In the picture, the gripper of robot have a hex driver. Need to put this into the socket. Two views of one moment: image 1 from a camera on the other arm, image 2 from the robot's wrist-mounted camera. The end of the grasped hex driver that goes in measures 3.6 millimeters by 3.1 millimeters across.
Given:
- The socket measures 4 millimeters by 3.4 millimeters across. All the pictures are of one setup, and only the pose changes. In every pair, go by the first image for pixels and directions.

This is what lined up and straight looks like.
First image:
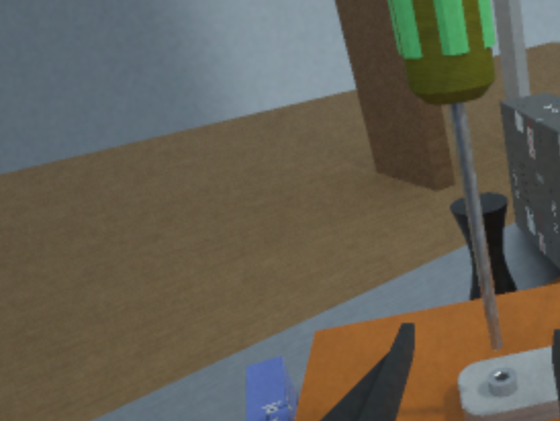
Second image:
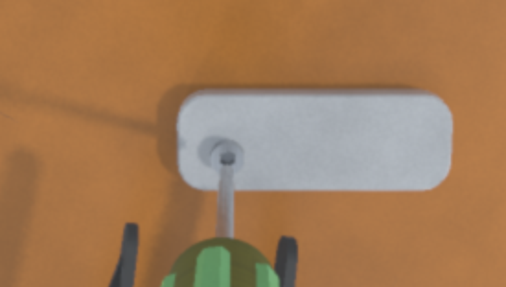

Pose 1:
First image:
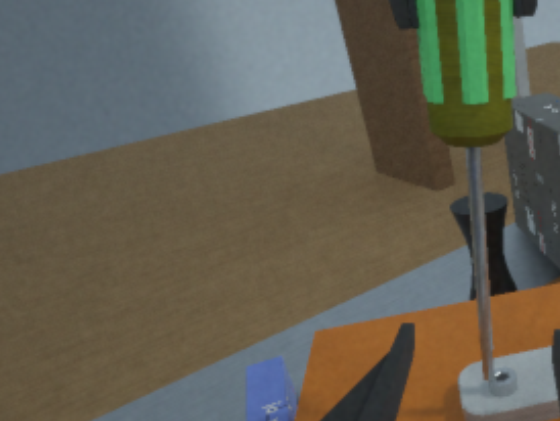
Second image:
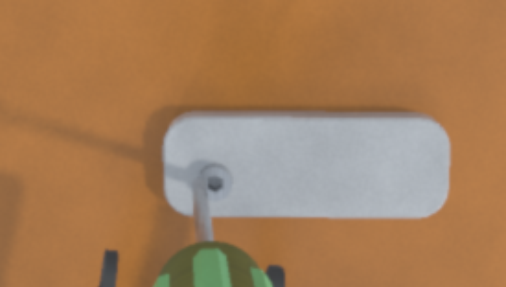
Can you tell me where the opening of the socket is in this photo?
[501, 376]

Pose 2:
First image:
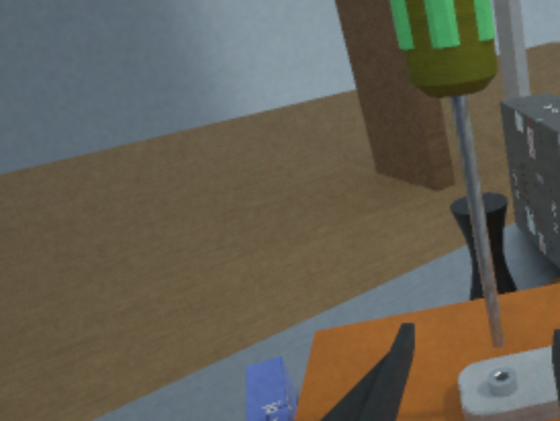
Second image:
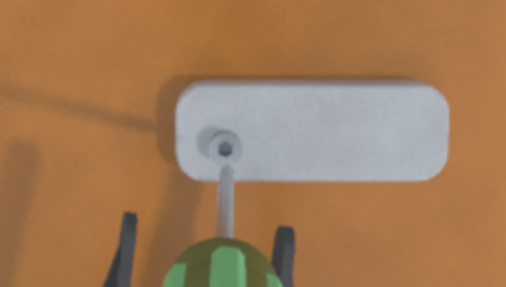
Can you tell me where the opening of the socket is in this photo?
[501, 376]

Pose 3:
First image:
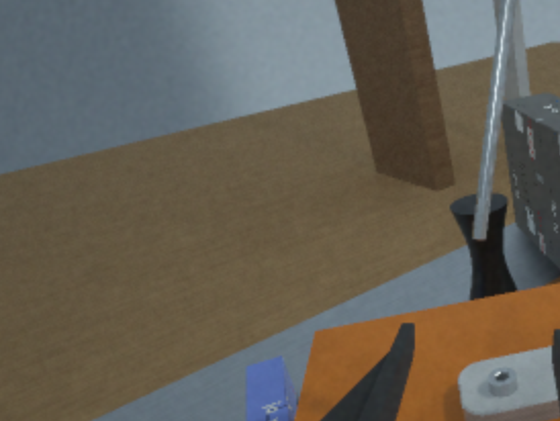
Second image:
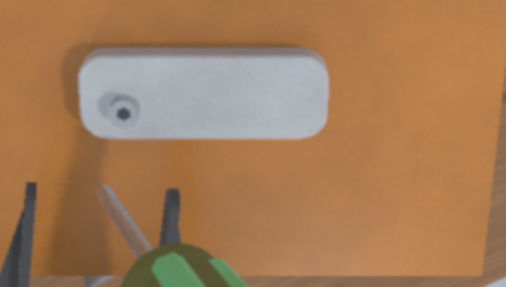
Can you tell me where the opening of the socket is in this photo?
[501, 376]

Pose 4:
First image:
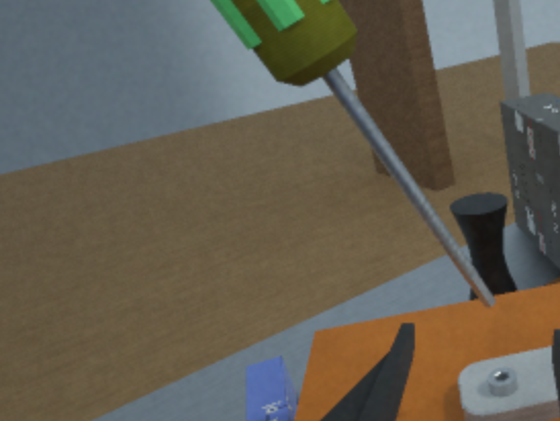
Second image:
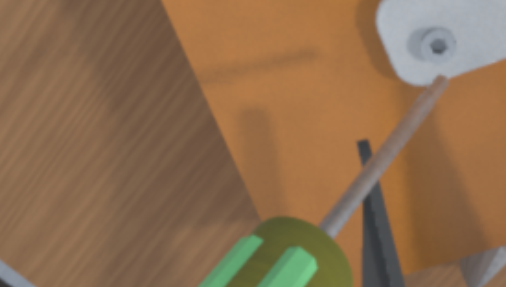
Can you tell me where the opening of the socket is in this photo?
[501, 376]
